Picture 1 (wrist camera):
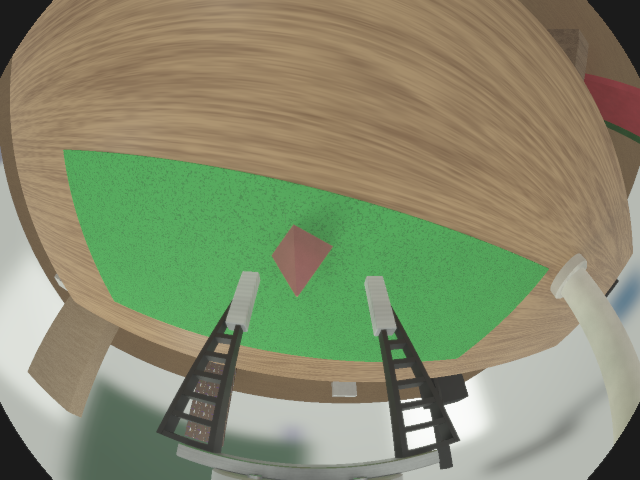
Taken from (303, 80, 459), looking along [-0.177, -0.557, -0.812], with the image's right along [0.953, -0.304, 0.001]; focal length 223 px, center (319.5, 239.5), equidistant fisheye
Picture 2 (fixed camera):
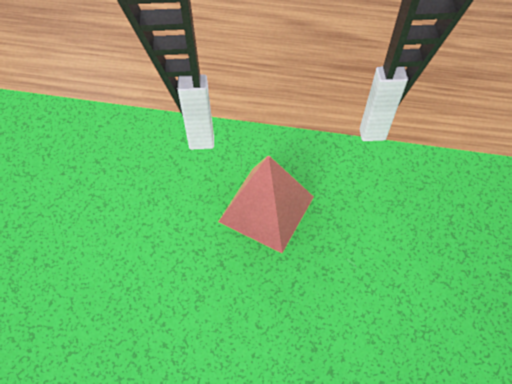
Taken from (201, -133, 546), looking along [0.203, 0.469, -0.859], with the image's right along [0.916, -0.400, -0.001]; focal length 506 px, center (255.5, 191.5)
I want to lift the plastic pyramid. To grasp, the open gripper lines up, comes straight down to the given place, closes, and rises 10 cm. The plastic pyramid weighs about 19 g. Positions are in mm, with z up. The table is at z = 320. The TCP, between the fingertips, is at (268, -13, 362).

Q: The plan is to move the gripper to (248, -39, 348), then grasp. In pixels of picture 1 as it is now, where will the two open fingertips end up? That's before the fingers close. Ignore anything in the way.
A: (257, 290) and (342, 294)

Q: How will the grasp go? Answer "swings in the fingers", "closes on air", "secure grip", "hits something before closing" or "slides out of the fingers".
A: closes on air
